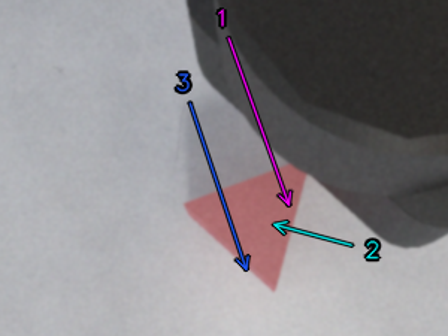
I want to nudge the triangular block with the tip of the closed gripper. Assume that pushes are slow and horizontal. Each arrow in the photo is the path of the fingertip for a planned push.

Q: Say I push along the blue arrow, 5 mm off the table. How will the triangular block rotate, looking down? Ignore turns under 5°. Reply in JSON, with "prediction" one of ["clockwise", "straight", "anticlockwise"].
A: {"prediction": "anticlockwise"}
